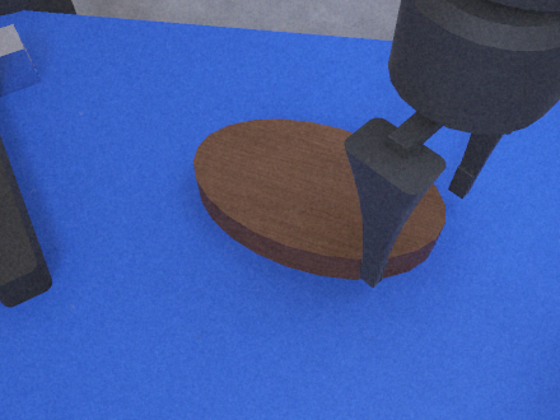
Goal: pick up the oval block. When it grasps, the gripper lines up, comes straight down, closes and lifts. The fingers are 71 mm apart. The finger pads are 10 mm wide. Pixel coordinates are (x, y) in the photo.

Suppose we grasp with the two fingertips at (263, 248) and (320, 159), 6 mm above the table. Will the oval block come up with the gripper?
No.
